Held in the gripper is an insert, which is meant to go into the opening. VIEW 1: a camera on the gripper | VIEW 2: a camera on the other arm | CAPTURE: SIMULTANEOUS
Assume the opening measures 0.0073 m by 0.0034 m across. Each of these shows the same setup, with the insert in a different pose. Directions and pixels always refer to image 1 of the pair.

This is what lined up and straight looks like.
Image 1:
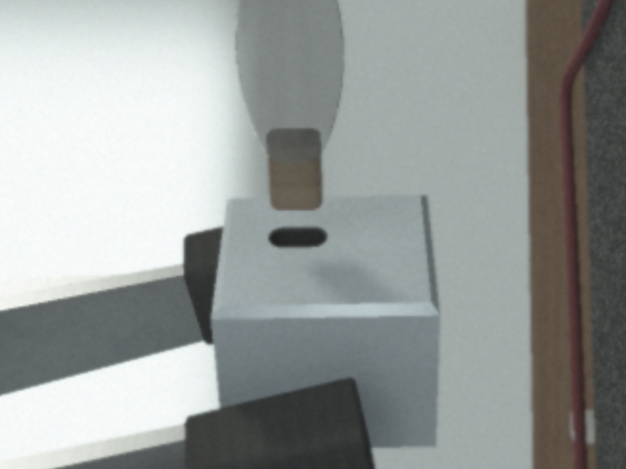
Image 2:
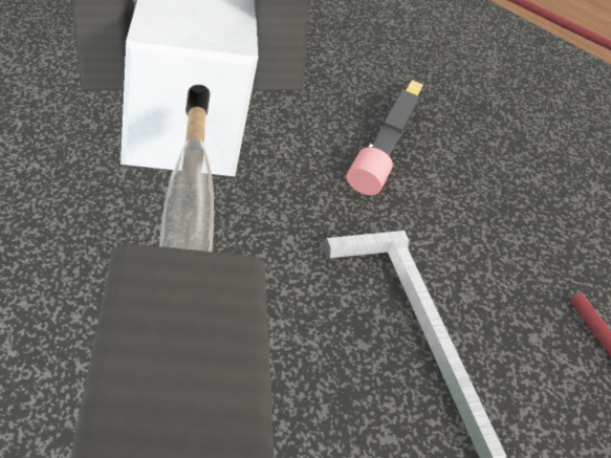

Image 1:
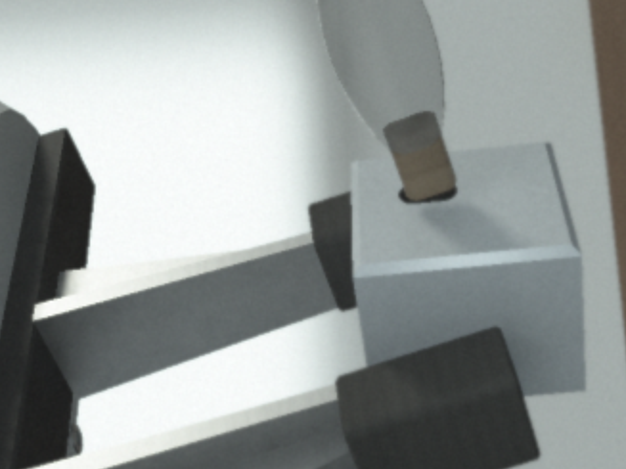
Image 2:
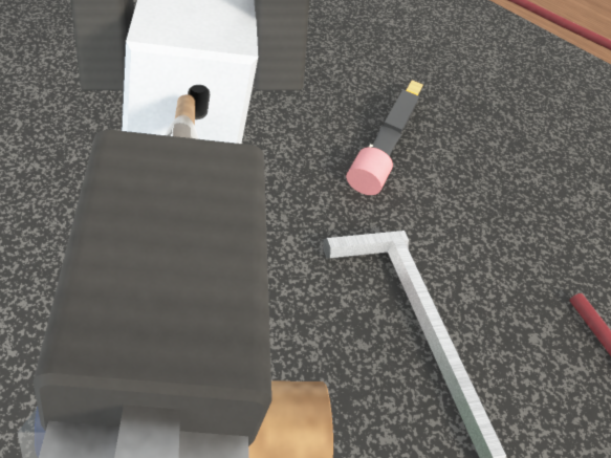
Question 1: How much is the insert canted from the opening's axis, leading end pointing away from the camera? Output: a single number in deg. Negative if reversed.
0

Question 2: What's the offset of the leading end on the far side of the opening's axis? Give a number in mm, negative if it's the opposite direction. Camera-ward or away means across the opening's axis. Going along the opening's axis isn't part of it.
-1.9

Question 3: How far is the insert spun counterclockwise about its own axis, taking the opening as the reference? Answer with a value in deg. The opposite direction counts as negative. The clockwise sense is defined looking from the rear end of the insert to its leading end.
7

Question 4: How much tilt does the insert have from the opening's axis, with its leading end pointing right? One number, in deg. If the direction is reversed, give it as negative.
10

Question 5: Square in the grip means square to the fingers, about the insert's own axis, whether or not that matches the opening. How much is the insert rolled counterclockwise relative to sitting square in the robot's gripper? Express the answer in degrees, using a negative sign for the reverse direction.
7
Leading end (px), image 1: (431, 188)
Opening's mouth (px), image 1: (427, 192)
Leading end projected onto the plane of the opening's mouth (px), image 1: (433, 201)

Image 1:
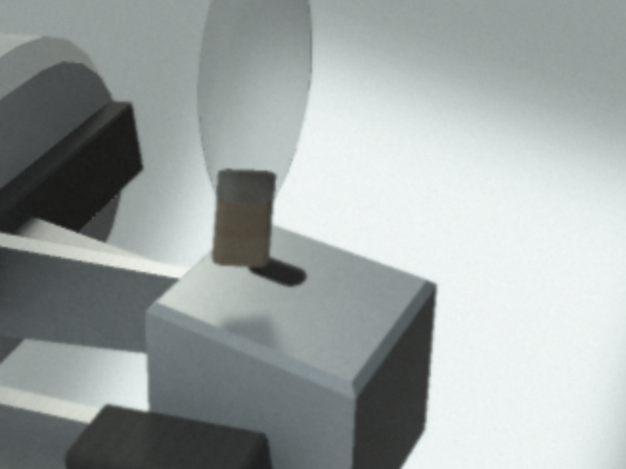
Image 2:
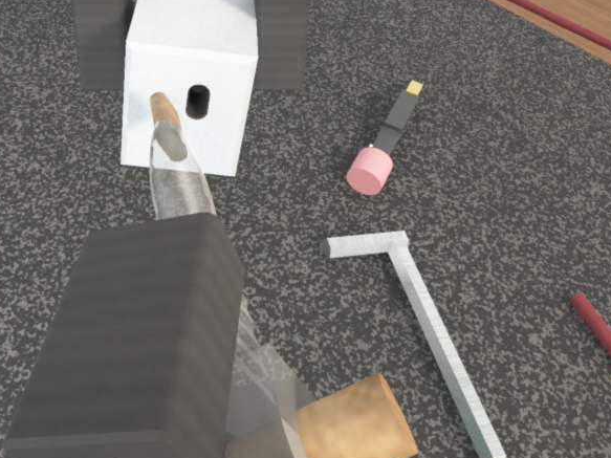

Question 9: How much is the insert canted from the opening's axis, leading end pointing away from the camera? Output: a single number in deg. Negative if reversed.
-12

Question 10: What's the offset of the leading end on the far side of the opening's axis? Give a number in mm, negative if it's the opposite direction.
-4.0

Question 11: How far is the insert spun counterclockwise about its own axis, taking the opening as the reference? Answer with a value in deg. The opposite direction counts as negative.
33

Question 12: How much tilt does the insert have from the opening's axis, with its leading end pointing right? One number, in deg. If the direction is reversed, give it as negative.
-4

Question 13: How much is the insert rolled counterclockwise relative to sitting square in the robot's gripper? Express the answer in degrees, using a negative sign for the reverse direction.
6
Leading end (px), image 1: (240, 261)
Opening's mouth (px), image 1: (277, 271)
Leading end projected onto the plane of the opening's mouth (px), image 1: (240, 292)
